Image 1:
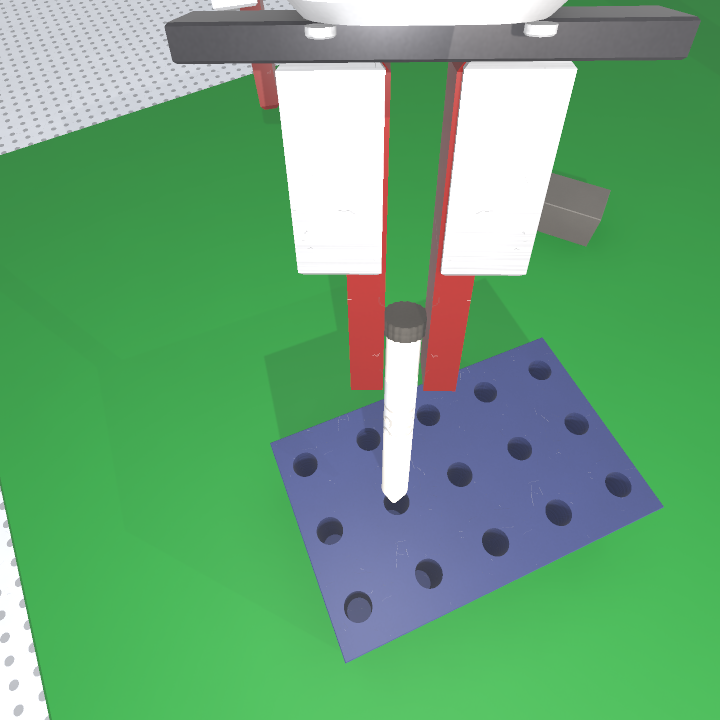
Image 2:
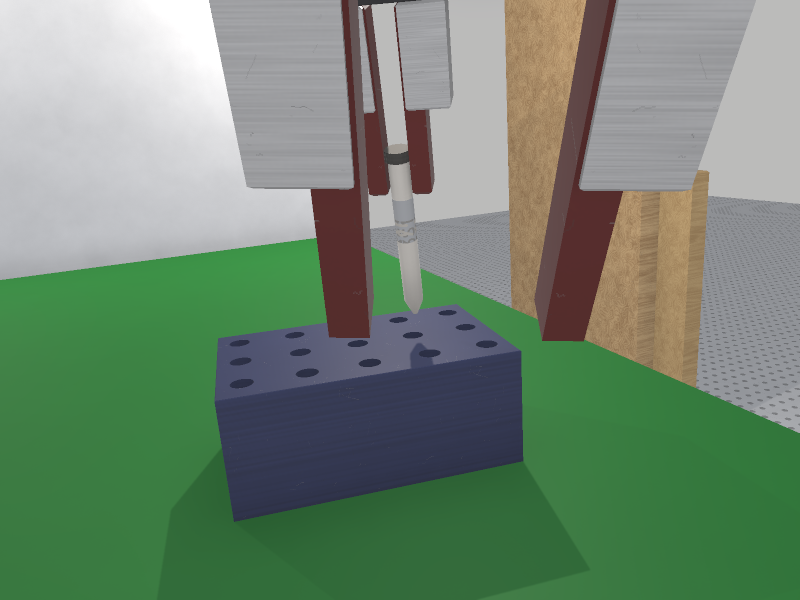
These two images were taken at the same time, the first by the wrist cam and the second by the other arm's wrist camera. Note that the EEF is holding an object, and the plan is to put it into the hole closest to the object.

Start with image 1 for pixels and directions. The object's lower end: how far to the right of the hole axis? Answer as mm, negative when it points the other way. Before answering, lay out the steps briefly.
Leading end at [393, 500], hole at [396, 501]
Gap along the axis ≈ 11.8 mm
Pushed straight in, it lands at [392, 506]
Its miss has a component of 4.5 px left
Scale that way ≈ 2.4 px/mm
Offset = 4.5 / 2.4 = 1.9 mm
So: -1.9
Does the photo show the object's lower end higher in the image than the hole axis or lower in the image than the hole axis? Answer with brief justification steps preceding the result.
Leading end at [393, 500], hole at [396, 501]
Gap along the axis ≈ 11.8 mm
Pushed straight in, it lands at [392, 506]
Its miss has a component of 5.1 px toward the bottom of the picture
Scale that way ≈ 2.44 px/mm
Offset = 5.1 / 2.44 = 2.1 mm
So: Lower
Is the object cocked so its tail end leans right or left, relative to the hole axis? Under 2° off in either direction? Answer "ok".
ok
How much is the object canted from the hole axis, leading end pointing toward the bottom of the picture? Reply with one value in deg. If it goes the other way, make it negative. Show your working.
Leading end at [393, 500]
50 mm back along its center line: [399, 415]
If it were straight, that would be at [402, 460]
The difference has a component of 48.3 px toward the top of the picture
At about 3.01 px/mm, that's 48.3 / 3.01 = 16.0 mm
Its tail end leans asin(16.0 / 50) = 19° that way, so its leading end points toward the bottom of the picture
So: 19
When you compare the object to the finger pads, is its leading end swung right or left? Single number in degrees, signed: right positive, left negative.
0
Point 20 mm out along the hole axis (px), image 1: [399, 489]
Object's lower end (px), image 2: [415, 312]
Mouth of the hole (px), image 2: [412, 335]
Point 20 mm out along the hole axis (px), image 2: [410, 299]
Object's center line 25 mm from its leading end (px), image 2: [410, 272]
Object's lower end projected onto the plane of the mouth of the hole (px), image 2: [416, 333]
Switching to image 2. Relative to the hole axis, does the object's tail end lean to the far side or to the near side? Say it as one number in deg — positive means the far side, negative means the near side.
-19
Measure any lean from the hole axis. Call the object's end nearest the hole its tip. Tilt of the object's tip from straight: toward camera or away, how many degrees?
Away, 19°
